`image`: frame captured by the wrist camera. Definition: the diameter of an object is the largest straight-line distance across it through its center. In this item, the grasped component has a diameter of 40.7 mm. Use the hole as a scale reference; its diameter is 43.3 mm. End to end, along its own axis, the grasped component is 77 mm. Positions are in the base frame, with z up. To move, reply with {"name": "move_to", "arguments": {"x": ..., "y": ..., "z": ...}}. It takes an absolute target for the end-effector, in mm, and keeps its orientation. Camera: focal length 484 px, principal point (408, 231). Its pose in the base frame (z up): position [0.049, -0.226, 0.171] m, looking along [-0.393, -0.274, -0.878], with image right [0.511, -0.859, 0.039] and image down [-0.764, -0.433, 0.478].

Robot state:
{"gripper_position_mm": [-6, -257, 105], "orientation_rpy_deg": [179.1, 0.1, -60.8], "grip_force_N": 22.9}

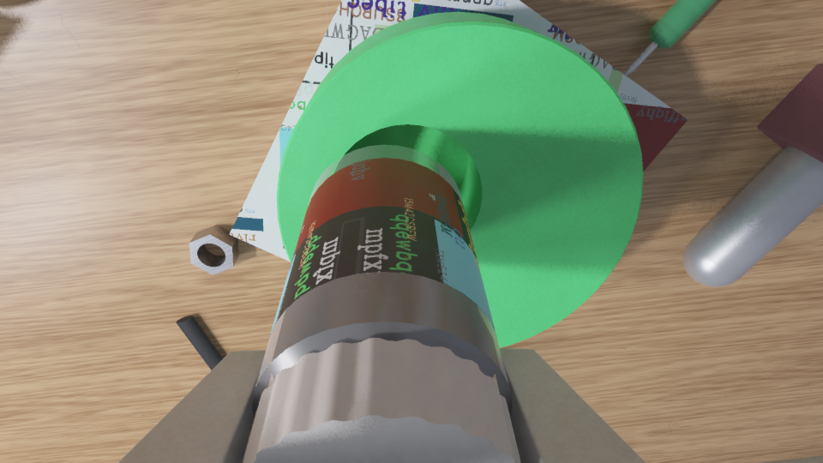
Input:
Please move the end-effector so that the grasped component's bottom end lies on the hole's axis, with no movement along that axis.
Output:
{"name": "move_to", "arguments": {"x": -3, "y": -262, "z": 105}}

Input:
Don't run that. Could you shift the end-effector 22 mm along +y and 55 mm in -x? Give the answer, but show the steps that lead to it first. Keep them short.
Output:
Now at [-6, -257, 105]
Move by [-55, 22, 0]
x: -6 - 55 = -61
y: -257 + 22 = -235
z: 105 + 0 = 105
=> {"name": "move_to", "arguments": {"x": -61, "y": -235, "z": 105}}
